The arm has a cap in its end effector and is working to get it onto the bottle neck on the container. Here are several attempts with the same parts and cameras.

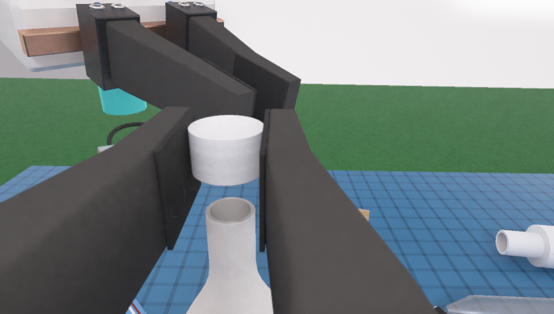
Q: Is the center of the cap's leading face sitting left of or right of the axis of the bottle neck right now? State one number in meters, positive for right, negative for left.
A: 0.0000
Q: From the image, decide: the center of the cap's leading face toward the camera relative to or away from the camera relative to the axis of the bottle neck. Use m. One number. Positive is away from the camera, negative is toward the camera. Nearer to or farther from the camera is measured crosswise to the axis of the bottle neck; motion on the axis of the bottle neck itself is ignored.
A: 0.0000
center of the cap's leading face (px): (228, 169)
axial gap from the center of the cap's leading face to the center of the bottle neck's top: 0.0117 m

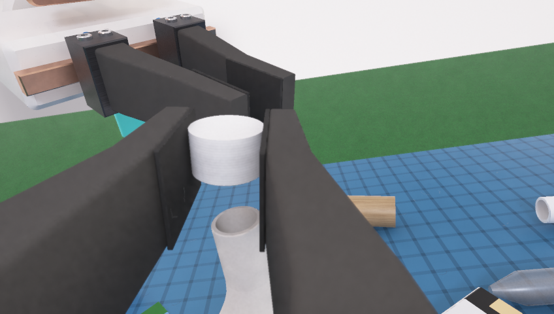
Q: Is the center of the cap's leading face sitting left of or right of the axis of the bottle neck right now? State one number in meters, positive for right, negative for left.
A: 0.0009
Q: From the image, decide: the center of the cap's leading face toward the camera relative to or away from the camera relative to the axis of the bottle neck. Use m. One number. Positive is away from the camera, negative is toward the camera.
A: 0.0037
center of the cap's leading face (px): (228, 169)
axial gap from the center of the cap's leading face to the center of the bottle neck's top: 0.0123 m

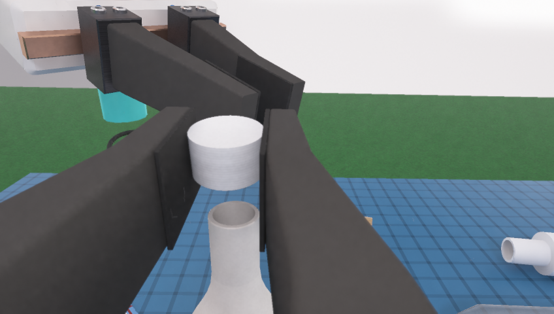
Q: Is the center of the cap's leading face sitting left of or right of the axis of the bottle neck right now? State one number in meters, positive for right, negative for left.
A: -0.0008
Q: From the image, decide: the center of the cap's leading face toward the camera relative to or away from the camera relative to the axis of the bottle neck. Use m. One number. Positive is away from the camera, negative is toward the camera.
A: 0.0033
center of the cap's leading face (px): (228, 171)
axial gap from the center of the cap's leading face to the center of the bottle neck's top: 0.0102 m
